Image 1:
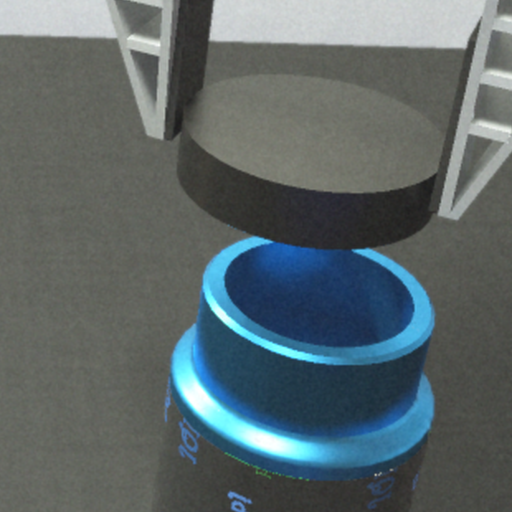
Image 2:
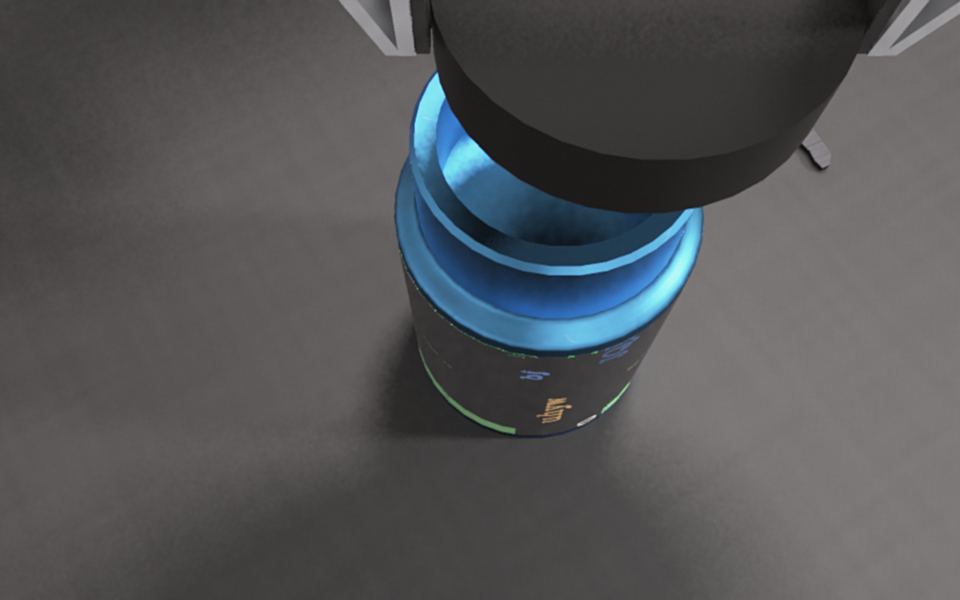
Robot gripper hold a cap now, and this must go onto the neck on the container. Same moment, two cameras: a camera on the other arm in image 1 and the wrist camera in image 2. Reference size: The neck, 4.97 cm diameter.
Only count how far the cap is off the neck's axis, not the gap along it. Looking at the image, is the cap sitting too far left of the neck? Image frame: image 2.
No

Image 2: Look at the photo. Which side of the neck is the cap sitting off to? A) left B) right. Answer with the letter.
B
